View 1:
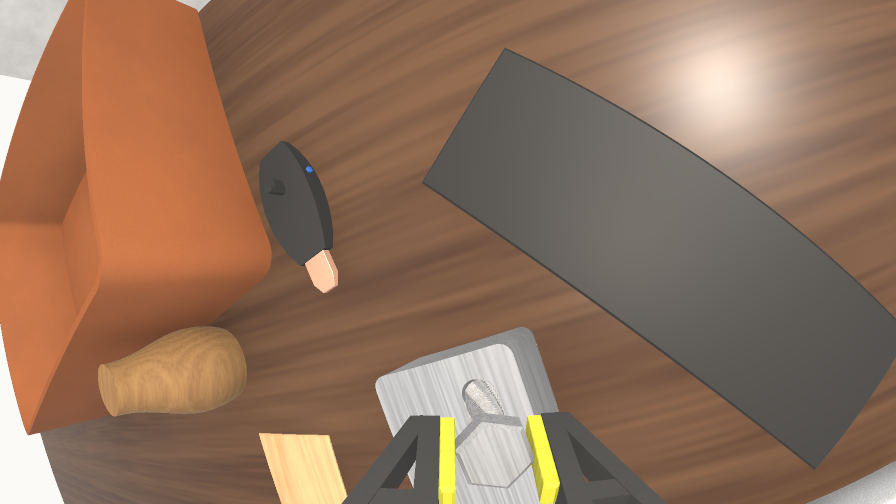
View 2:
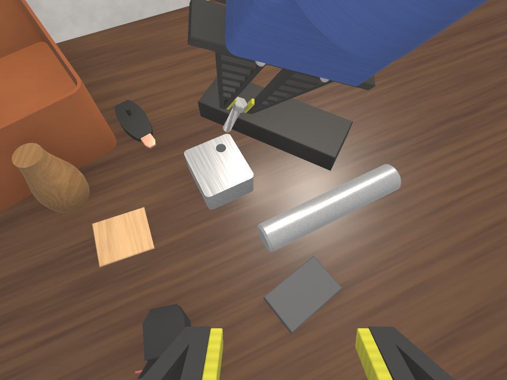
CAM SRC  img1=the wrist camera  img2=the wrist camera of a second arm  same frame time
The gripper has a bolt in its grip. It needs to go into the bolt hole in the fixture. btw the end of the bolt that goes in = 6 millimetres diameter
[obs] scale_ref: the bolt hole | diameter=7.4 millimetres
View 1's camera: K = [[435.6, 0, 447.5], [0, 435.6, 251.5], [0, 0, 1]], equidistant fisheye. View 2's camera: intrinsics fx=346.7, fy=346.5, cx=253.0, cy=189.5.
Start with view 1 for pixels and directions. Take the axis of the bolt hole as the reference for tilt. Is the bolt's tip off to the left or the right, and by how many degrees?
The left, 23°
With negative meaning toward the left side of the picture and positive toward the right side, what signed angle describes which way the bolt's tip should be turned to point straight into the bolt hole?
+23°
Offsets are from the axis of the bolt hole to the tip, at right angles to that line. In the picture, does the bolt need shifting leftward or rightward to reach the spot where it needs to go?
It needs shifting leftward.
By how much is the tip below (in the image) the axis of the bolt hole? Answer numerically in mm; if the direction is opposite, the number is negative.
-5.7
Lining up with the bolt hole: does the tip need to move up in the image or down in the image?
Down
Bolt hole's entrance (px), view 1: (477,394)
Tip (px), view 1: (480,393)
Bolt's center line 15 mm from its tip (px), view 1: (487,422)
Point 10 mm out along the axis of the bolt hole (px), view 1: (460,409)
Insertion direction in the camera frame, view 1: [0.39, -0.01, 0.92]
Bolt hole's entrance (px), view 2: (220,148)
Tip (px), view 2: (226,129)
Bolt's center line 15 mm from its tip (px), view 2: (233,115)
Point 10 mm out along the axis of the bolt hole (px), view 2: (219,140)
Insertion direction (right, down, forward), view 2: [0.00, 0.46, 0.89]
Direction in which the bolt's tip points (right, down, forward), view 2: [-0.39, 0.48, 0.79]
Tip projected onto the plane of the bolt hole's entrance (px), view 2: (227,140)
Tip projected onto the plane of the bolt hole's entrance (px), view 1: (501,373)
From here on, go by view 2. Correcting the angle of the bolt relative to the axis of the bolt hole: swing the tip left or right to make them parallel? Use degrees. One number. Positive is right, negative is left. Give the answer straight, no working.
+23
